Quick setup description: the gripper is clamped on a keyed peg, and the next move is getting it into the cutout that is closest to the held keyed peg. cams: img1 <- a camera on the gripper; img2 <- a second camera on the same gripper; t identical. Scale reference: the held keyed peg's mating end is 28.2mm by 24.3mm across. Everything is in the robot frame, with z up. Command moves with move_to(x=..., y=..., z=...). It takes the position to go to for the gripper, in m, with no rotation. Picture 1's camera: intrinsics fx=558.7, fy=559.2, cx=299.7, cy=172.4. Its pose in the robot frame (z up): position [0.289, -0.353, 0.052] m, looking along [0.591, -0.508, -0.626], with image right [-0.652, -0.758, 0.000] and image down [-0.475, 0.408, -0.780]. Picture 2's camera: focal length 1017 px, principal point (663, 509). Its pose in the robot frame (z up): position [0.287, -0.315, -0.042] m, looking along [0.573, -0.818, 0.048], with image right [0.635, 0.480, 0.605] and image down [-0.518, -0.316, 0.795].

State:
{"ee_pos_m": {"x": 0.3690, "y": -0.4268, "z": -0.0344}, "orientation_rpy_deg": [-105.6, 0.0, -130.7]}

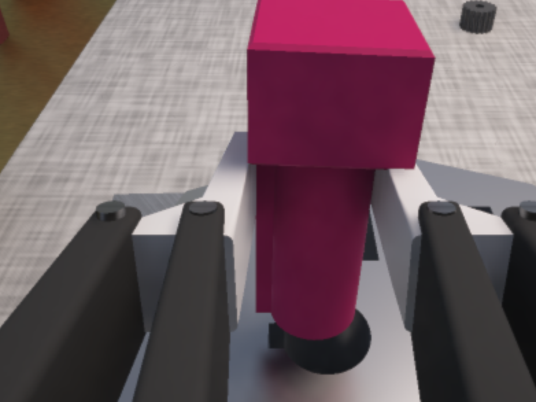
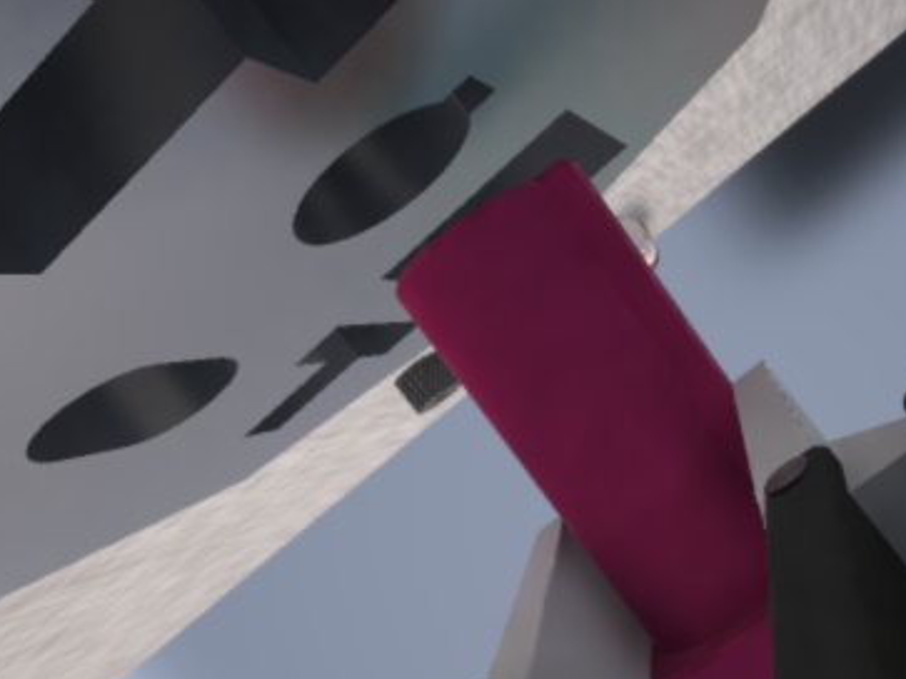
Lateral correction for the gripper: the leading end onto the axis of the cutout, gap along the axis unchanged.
move_to(x=0.3664, y=-0.4304, z=-0.0344)
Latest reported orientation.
[-105.6, 0.0, -130.7]
